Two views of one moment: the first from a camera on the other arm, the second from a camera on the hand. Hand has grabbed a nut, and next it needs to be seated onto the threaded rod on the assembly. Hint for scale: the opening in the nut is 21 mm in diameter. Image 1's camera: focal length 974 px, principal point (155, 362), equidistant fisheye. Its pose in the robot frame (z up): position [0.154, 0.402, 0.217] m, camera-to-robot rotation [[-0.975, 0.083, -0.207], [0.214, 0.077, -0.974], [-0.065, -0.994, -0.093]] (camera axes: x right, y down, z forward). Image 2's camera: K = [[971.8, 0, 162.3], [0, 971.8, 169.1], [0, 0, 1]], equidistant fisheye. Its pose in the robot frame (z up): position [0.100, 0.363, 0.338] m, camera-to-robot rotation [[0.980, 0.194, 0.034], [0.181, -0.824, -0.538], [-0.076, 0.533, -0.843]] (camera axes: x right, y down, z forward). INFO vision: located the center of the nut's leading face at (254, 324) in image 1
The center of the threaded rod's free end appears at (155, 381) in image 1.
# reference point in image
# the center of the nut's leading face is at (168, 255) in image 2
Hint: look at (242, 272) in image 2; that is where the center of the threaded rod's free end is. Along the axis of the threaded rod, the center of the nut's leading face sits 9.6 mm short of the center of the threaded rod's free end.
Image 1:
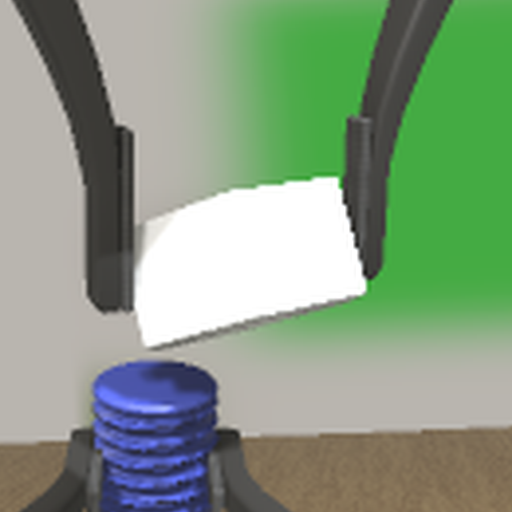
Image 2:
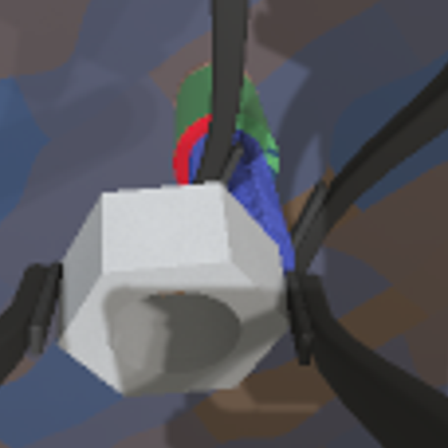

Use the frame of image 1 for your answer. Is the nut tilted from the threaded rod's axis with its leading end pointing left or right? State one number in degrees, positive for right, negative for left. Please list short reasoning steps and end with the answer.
Leading end at (254, 324)
10 mm back along its center line: (238, 259)
If it were straight, that would be at (257, 259)
The difference has a component of 18.0 px left
At about 6.78 px/mm, that's 18.0 / 6.78 = 2.7 mm
Its back end leans asin(2.7 / 10) = 16° that way, so its leading end points right
Final answer: 16
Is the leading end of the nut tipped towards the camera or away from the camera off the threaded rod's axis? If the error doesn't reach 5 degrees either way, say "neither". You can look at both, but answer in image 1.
towards
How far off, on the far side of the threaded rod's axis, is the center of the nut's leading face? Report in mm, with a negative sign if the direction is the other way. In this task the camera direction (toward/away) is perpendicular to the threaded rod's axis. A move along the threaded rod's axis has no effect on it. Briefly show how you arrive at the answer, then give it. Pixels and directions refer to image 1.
Image 1: leading end at (254, 324), threaded rod at (155, 381)
Image 2: leading end at (168, 255), threaded rod at (242, 272)
Let g be the gap along the axis, d the offset away from image 1's camera, and s the offset to the right in image 1
s ≈ 14.8 mm
In image 1 it looks 8.5 mm out along the axis: 0.92 g + 0.39 d - 0.02 s = 8.5
In image 2 it looks -11.8 mm across the axis (right is positive): -0.6 d - 0.8 s = -11.8
Solving: g = 9.6 mm, d = -0.1 mm
Final answer: -0.1
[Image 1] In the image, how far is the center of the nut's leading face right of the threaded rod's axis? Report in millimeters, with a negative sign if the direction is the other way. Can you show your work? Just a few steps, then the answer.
Leading end at (254, 324), threaded rod at (155, 381)
Gap along the axis ≈ 9.6 mm
Pushed straight on, it lands at (252, 384)
Its miss has a component of 97.5 px right
Scale that way ≈ 6.57 px/mm
Offset = 97.5 / 6.57 = 14.8 mm
Final answer: 14.8
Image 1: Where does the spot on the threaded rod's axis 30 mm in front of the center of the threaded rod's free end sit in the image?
(155, 187)
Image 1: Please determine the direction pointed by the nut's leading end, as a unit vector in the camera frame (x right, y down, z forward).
[0.25, 0.97, -0.02]
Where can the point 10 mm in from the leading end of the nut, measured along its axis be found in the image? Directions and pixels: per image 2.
(171, 300)
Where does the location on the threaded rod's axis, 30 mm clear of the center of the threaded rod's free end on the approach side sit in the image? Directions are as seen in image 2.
(253, 346)
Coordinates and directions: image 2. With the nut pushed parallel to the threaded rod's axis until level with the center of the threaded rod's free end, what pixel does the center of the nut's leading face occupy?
(169, 235)
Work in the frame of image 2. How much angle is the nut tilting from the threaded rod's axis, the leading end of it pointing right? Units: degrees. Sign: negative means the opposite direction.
-2
